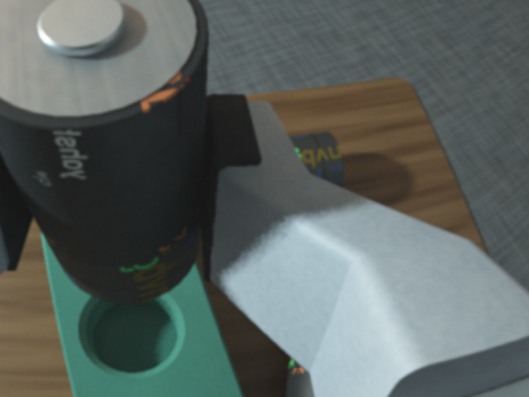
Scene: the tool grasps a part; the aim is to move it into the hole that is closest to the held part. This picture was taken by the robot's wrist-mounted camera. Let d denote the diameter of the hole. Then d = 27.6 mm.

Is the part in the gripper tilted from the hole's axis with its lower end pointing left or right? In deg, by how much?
right, 1 degree

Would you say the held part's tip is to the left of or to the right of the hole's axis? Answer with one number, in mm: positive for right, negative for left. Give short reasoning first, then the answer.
Lower end at (127, 237), hole at (131, 328)
Gap along the axis ≈ 69.4 mm
Pushed straight in, it lands at (146, 316)
Its miss has a component of 14.6 px right
Scale that way ≈ 3.39 px/mm
Offset = 14.6 / 3.39 = 4.3 mm
Answer: +4.3

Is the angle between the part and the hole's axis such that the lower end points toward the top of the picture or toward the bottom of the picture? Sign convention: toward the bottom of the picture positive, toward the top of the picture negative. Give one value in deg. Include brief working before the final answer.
Lower end at (127, 237)
50 mm back along its center line: (82, 26)
If it were straight, that would be at (89, 48)
The difference has a component of 22.2 px toward the top of the picture
At about 7.3 px/mm, that's 22.2 / 7.3 = 3.0 mm
Its top leans asin(3.0 / 50) = 3° that way, so its lower end points toward the bottom of the picture
Answer: +3

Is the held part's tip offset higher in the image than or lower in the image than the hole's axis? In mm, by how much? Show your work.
Lower end at (127, 237), hole at (131, 328)
Gap along the axis ≈ 69.4 mm
Pushed straight in, it lands at (146, 316)
Its miss has a component of 12.5 px toward the top of the picture
Scale that way ≈ 3.11 px/mm
Offset = 12.5 / 3.11 = 4.0 mm
Answer: higher, 4.0 mm

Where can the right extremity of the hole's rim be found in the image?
(178, 330)

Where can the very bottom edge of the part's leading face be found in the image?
(122, 304)

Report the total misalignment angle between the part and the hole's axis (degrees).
4 degrees
